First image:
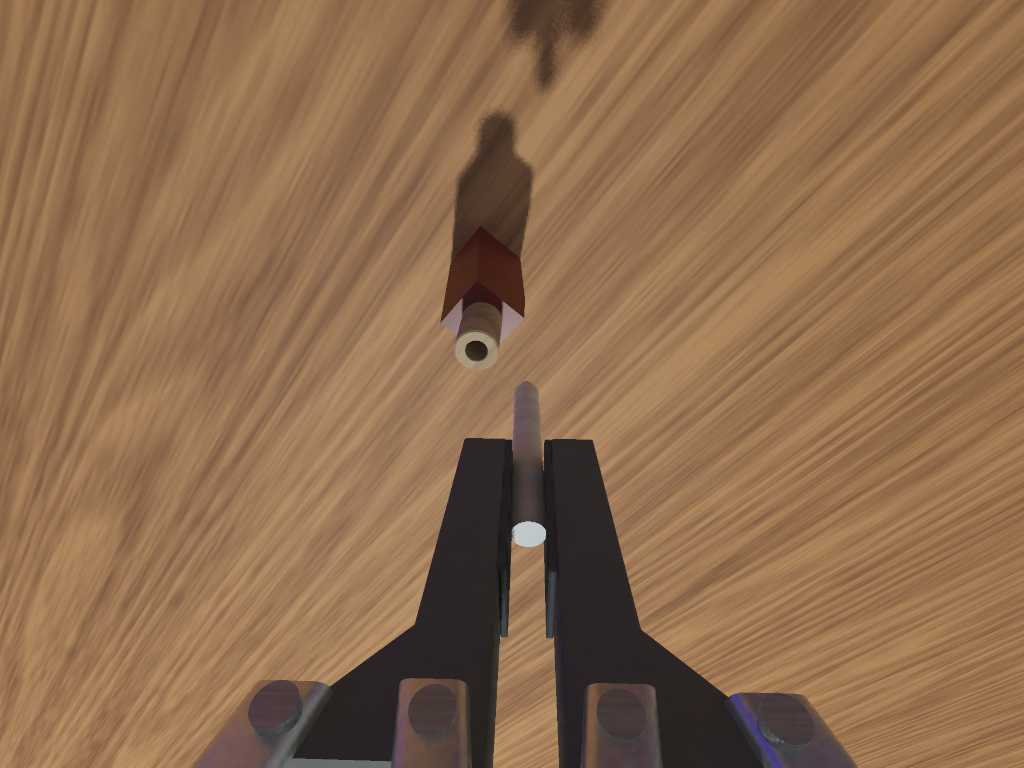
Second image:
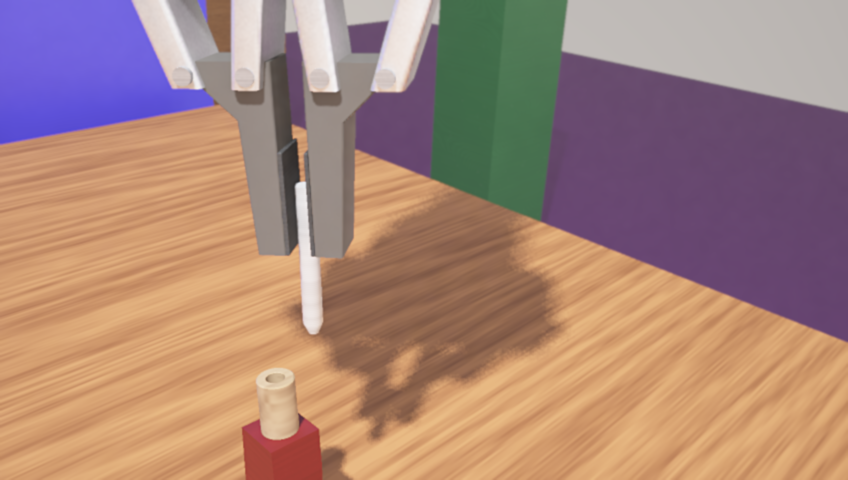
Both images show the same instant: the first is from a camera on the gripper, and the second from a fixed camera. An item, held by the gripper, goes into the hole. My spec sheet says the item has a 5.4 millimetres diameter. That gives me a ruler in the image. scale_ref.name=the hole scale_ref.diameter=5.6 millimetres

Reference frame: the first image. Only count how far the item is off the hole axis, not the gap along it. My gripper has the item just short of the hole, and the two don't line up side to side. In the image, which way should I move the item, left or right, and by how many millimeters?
Left, 12 mm

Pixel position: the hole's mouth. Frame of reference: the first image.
(476, 351)

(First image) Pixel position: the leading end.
(526, 386)

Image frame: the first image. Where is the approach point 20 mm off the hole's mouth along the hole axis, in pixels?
(467, 395)

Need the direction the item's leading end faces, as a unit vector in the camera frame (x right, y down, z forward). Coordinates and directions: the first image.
[0.02, -0.52, 0.86]

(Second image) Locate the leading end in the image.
(313, 331)

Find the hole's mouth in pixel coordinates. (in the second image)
(275, 377)

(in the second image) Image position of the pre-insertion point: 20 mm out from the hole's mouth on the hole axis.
(269, 315)

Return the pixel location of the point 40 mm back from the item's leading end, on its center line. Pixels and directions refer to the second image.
(306, 195)

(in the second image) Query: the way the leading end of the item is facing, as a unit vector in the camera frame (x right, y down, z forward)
[-0.01, 0.93, 0.37]

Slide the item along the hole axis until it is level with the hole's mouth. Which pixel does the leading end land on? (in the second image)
(317, 380)

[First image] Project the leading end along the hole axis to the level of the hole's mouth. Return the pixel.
(527, 352)

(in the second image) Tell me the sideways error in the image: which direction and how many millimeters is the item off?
Right, 12 mm

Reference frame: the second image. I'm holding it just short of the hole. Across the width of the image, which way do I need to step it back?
To the left.
